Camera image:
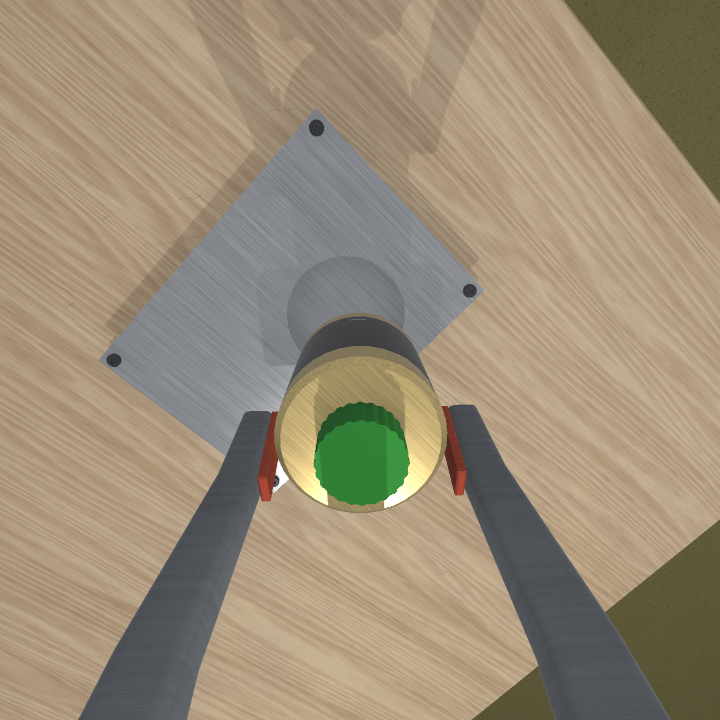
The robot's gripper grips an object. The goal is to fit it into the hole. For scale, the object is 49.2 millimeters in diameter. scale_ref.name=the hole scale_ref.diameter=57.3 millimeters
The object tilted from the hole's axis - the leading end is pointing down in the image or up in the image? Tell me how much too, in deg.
1.2° down
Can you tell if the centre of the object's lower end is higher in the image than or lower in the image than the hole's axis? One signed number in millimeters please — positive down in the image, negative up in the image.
12.9
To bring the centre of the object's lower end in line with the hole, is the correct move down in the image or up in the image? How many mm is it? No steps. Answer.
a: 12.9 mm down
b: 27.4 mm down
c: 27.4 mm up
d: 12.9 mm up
d
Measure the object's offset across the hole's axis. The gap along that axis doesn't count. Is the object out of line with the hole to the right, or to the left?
right
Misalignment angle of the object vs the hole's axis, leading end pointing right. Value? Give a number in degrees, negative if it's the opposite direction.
3.3
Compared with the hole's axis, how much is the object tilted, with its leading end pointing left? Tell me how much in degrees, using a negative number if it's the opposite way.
-3.3
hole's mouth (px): [346, 316]
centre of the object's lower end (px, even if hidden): [358, 370]
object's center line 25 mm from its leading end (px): [359, 393]
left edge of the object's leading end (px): [303, 371]
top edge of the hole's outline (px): [345, 256]
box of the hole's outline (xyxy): [287, 256, 403, 370]
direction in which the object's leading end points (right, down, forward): [-0.01, -0.30, 0.95]
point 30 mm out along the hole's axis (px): [349, 332]
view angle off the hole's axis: 13.3°
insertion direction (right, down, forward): [-0.07, -0.32, 0.95]
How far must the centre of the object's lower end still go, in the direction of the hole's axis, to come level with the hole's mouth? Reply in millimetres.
Unclear when looking along the axis: about 25 to 49 mm. A side view would settle it.
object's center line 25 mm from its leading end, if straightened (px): [363, 394]
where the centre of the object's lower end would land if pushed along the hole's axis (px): [352, 341]
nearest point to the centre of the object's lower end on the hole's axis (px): [350, 340]
